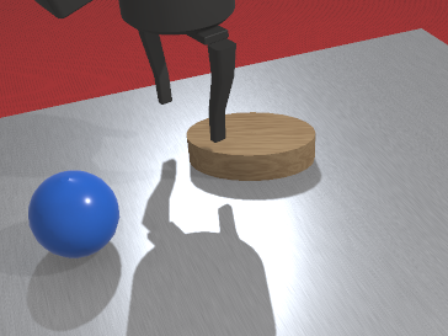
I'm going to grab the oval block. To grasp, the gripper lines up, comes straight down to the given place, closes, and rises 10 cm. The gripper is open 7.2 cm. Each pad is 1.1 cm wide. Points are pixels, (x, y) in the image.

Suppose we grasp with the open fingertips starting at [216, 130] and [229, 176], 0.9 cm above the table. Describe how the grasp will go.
It's held firmly, and lifts cleanly.
